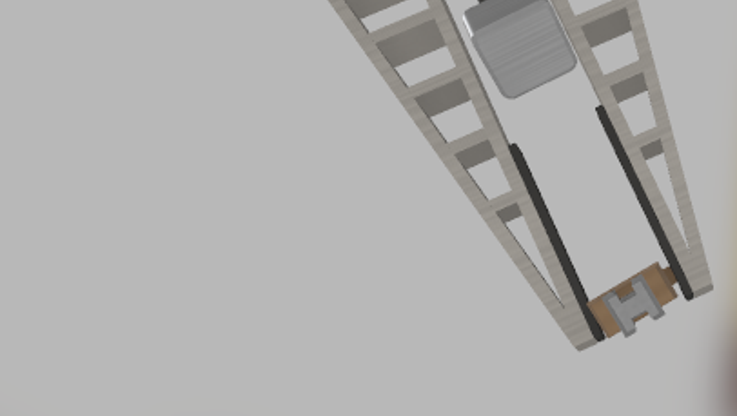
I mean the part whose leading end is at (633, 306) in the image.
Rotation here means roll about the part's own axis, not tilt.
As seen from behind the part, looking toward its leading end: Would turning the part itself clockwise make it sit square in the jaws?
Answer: No

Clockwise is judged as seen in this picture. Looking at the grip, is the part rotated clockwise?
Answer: No
